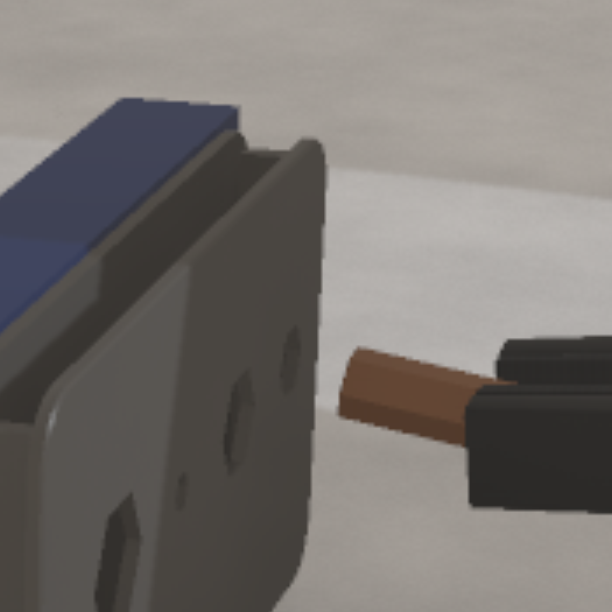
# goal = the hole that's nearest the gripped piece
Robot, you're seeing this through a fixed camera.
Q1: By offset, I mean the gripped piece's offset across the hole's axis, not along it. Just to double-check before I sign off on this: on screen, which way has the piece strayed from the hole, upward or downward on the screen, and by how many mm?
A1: Downward, 1.7 mm

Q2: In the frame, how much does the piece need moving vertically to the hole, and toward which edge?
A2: 1.7 mm, toward the top edge

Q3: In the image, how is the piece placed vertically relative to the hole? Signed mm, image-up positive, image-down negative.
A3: -1.7 mm

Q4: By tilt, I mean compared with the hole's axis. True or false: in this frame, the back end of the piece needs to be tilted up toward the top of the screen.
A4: True

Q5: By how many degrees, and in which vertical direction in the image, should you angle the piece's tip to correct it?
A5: 7° down

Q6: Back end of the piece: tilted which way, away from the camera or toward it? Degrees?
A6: Away from the camera, 4°

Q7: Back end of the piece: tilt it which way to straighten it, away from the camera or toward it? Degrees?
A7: Toward the camera, 4°
